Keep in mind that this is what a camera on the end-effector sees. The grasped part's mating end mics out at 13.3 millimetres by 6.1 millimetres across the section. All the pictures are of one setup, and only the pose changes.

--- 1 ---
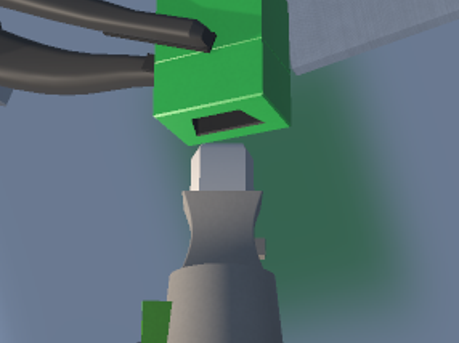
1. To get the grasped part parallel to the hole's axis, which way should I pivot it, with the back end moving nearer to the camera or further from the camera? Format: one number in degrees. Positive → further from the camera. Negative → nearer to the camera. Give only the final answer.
0

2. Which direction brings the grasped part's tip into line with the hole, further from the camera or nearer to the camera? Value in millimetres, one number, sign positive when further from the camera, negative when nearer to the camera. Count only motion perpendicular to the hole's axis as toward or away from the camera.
-0.2
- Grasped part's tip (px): [222, 148]
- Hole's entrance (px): [222, 122]

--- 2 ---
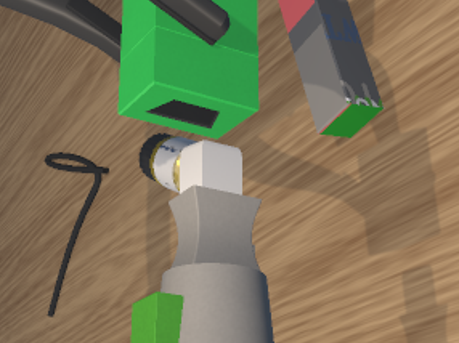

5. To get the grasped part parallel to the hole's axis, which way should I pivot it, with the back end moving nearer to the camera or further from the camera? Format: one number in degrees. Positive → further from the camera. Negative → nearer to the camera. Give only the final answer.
0

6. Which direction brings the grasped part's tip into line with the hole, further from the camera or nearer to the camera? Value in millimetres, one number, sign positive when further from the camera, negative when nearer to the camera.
-2.0
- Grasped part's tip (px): [215, 148]
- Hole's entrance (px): [187, 113]

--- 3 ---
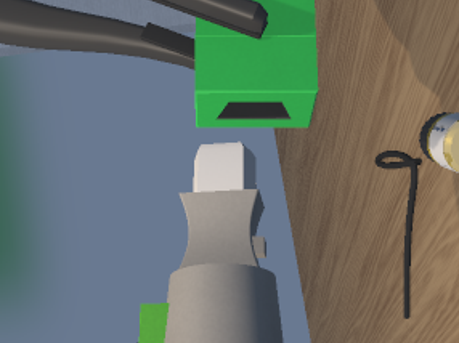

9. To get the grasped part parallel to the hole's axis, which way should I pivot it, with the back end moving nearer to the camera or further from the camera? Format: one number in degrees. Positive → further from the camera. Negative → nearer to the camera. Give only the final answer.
0

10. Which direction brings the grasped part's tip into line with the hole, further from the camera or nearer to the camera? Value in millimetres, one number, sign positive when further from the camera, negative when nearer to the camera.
-2.6
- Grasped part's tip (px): [222, 148]
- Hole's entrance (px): [254, 111]

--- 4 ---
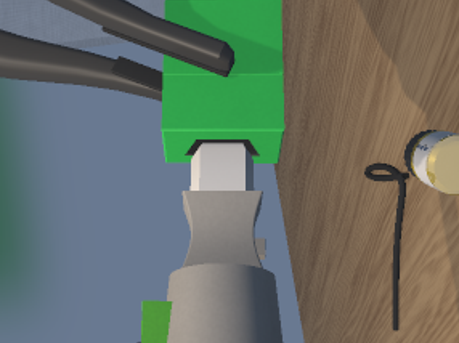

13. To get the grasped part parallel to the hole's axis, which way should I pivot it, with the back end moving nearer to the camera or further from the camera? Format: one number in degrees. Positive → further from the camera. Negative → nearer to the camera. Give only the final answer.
0

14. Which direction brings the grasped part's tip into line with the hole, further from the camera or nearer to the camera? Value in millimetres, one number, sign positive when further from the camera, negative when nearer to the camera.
0.0
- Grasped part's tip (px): [222, 148]
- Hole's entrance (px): [222, 148]

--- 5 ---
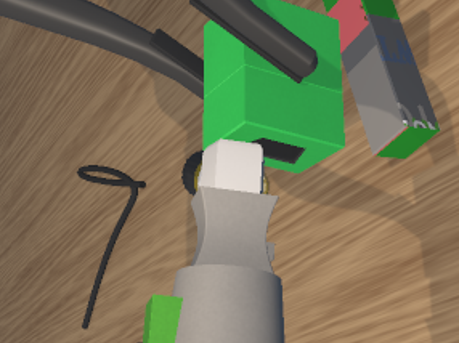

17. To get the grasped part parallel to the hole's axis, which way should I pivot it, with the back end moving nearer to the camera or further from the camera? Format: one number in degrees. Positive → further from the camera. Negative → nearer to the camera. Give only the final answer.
-2

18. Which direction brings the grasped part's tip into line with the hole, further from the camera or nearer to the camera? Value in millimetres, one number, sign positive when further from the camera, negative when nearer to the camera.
3.7
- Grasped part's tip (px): [237, 146]
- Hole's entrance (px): [273, 150]

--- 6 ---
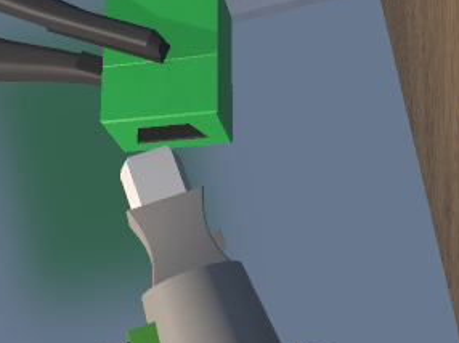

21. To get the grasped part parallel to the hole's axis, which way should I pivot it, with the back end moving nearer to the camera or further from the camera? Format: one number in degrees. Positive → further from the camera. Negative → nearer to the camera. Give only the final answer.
0

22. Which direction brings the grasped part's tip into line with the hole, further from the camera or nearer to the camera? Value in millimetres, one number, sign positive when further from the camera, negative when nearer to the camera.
2.5
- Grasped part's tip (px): [147, 156]
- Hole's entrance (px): [168, 133]

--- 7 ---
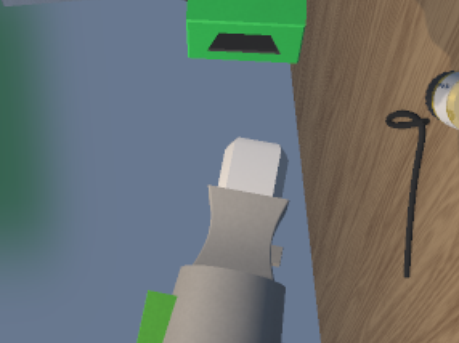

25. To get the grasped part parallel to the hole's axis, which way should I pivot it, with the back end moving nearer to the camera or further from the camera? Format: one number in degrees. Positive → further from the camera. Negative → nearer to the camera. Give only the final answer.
-4

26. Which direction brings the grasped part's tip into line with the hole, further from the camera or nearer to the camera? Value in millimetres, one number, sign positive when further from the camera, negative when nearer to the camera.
2.5
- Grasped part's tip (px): [258, 144]
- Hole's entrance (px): [244, 43]

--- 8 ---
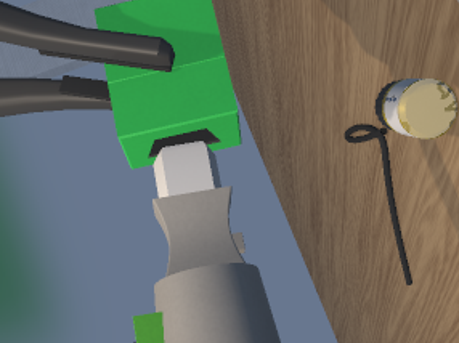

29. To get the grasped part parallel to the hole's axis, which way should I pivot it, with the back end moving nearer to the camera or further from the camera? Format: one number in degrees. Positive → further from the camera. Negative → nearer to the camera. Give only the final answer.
-2

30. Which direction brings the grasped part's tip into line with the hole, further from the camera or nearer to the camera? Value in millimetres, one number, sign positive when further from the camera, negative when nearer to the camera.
0.1
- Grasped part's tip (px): [183, 149]
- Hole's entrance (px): [182, 142]
